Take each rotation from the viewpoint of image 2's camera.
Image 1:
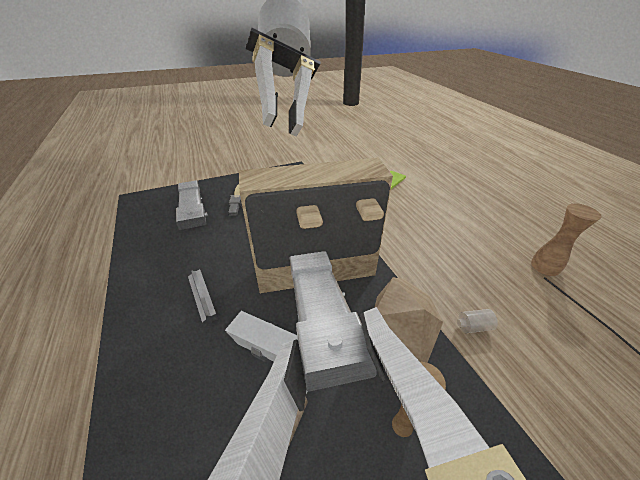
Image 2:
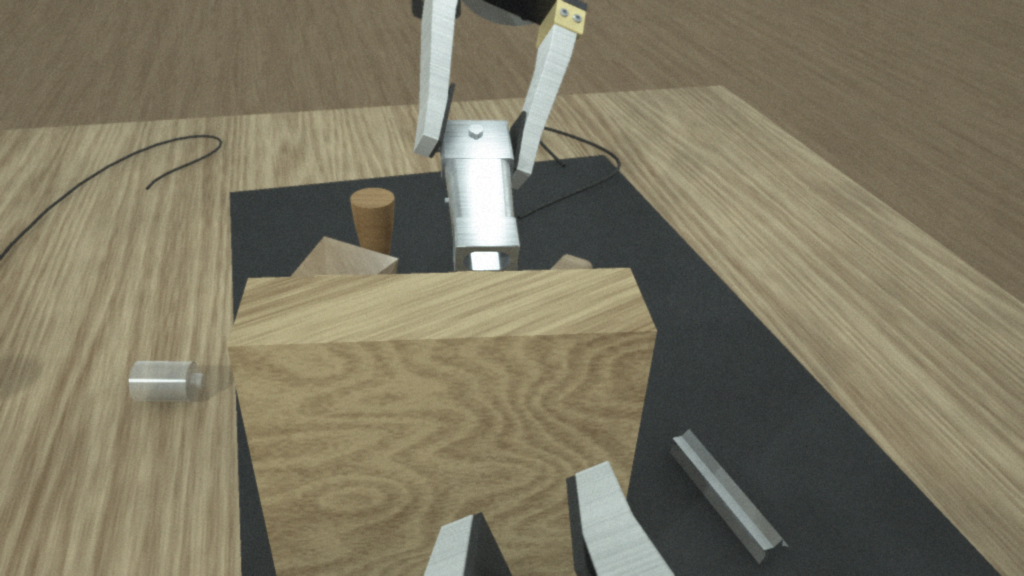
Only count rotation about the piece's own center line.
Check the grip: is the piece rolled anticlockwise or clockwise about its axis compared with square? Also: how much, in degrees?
21° anticlockwise
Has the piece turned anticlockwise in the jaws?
yes
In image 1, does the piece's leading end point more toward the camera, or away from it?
away
